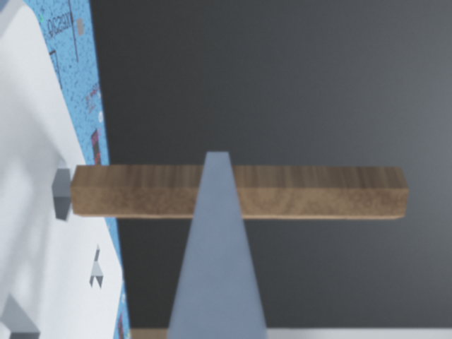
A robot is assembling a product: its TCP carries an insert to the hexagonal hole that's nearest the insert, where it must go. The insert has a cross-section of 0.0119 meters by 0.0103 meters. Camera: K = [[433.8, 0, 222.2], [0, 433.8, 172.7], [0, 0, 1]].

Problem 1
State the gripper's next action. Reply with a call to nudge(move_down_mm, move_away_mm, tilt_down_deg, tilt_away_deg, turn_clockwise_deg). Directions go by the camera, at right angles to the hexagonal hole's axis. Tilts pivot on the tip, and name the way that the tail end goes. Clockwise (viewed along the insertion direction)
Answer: nudge(0.1, -0.1, 0, 0, 0)

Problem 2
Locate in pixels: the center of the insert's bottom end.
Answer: [79, 191]

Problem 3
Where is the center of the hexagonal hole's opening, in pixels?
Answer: [64, 192]

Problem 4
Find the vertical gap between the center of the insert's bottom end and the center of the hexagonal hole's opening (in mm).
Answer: 3.1 mm

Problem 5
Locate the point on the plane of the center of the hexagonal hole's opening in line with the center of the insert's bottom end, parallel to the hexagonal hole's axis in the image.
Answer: [64, 191]
